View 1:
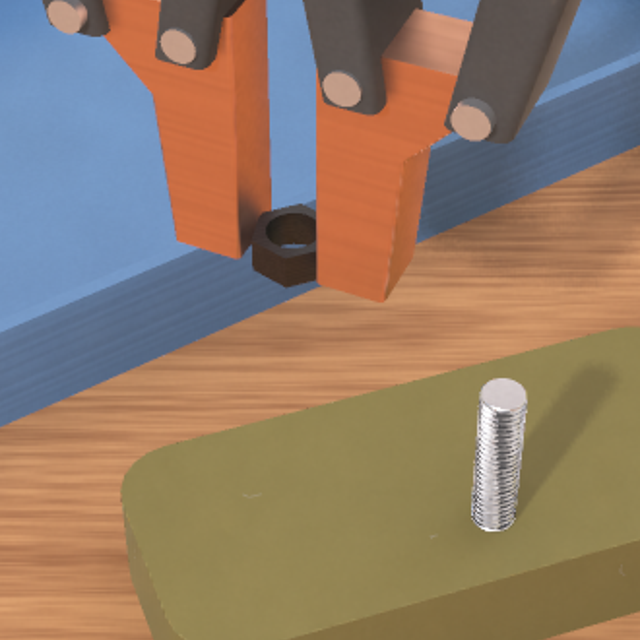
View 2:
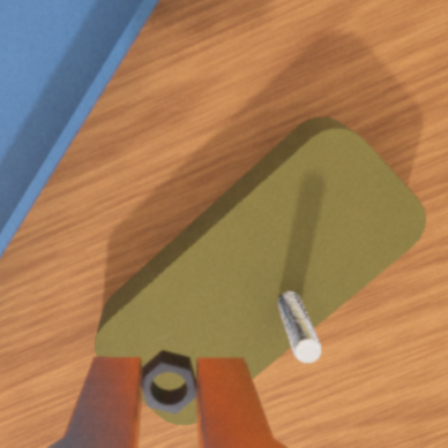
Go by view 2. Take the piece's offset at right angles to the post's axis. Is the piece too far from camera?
No

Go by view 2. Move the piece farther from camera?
Yes

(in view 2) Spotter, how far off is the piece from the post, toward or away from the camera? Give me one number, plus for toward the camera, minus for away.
+7 mm

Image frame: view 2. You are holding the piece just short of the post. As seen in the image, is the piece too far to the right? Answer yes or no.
No
